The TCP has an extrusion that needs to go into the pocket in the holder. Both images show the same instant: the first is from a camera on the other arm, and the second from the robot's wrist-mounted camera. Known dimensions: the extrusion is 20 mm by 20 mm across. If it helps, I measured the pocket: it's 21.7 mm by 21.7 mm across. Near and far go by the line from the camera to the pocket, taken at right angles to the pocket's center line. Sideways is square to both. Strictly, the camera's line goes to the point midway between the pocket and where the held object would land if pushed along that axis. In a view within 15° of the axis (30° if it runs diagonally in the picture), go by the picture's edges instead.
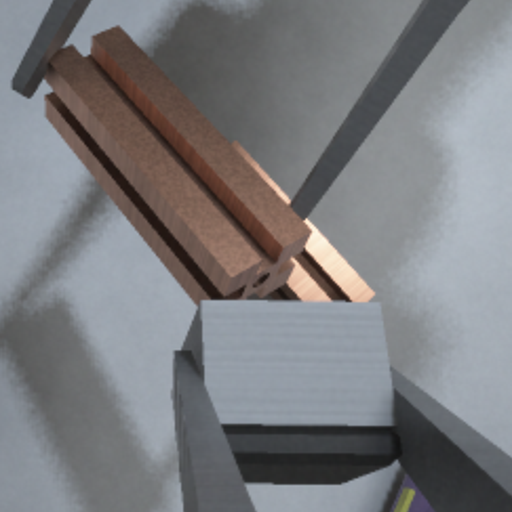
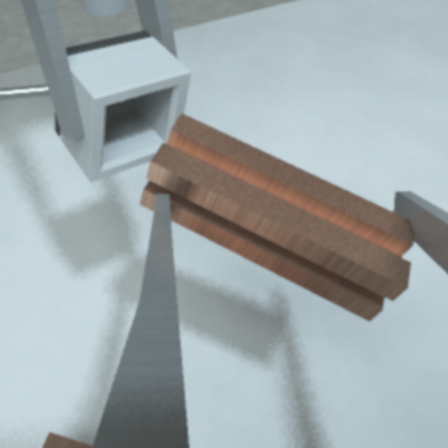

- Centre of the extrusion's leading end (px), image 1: [261, 280]
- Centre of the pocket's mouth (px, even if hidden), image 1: [271, 327]
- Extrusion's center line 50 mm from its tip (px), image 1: [121, 118]
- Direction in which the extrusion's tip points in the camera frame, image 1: [0.55, 0.71, -0.44]
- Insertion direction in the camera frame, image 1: [-0.01, 0.91, -0.41]
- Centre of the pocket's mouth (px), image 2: [140, 128]
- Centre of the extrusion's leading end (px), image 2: [160, 158]
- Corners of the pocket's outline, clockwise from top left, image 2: [109, 108], [176, 88], [167, 145], [105, 167]
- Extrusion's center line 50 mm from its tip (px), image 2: [329, 241]
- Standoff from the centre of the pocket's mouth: 10.7 mm
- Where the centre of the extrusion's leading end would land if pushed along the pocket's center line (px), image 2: [140, 135]
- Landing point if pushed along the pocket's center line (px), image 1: [265, 332]
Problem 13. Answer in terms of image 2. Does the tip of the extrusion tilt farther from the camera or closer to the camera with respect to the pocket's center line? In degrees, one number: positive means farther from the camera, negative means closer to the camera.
-26
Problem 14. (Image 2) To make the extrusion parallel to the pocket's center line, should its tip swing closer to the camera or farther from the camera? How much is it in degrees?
Farther, 26°
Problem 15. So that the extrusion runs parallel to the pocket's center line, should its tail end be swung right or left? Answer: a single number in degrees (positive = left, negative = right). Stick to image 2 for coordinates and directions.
23
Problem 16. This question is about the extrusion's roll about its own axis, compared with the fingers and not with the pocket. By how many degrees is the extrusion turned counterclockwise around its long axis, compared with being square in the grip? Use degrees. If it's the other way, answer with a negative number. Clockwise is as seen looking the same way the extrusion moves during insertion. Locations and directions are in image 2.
-22
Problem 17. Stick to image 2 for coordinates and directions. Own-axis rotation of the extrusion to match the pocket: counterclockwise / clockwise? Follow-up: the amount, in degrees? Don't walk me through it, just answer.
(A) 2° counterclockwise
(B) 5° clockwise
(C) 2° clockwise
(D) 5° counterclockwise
B
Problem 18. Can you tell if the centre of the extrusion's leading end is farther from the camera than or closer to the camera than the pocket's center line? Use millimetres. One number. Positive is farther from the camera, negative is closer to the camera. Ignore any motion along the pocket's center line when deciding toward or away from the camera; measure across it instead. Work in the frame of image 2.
2.8
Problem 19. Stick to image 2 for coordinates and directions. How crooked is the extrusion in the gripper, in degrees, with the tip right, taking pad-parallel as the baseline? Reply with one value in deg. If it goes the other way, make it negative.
-62
